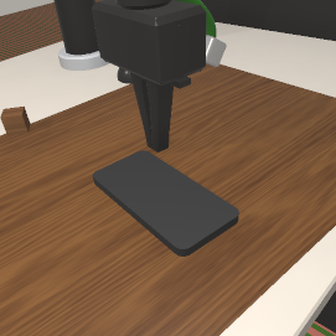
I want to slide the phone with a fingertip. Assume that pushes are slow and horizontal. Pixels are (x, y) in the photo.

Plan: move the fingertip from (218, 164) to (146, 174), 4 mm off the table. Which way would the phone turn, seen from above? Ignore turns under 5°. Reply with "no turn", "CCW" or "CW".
CCW

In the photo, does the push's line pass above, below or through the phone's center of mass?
Above it

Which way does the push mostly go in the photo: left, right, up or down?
left
